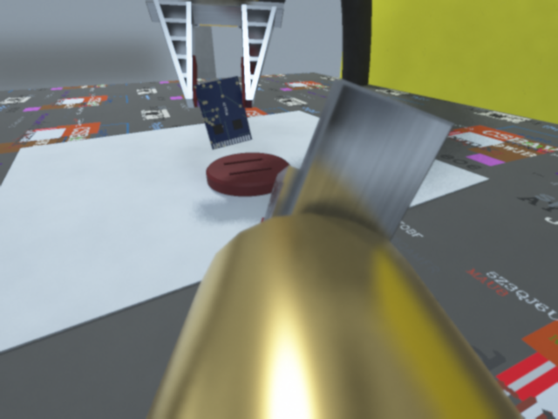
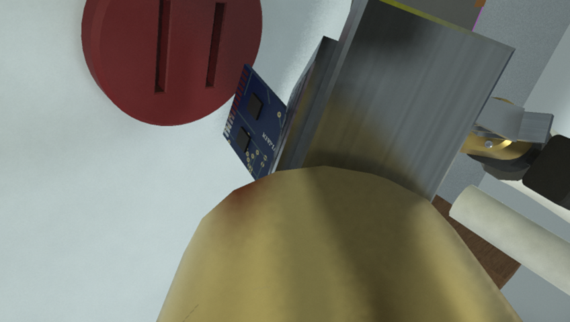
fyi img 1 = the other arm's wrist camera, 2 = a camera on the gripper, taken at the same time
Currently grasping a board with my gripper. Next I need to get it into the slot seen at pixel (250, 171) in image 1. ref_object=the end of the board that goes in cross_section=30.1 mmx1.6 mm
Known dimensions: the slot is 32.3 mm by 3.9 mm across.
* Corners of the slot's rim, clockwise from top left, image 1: (229, 173), (270, 167), (271, 169), (230, 174)
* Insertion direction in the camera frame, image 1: [0.01, 0.87, 0.50]
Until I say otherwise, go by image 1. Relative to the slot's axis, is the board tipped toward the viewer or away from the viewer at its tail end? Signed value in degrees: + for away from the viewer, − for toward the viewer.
5
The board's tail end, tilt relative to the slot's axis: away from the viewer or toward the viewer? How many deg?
Away, 5 degrees
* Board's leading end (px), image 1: (232, 144)
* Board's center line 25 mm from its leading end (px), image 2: (269, 145)
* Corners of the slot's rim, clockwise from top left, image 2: (216, 3), (225, 3), (214, 86), (206, 87)
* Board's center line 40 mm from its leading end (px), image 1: (217, 86)
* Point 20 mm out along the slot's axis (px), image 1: (249, 145)
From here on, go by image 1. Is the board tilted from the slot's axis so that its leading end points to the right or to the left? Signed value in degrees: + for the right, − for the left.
10
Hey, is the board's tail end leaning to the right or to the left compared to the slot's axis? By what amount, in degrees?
Left, 10 degrees
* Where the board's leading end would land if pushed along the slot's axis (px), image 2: (203, 77)
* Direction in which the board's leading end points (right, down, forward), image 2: [-0.52, -0.66, 0.55]
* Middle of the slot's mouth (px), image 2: (215, 47)
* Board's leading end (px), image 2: (234, 100)
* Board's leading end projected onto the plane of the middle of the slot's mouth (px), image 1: (234, 171)
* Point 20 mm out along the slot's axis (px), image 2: (247, 68)
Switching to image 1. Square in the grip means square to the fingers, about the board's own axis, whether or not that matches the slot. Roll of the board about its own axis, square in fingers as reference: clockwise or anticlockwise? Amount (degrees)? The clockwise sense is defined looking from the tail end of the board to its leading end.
Anticlockwise, 9 degrees
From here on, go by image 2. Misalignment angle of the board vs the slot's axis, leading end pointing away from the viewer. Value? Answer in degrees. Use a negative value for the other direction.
1
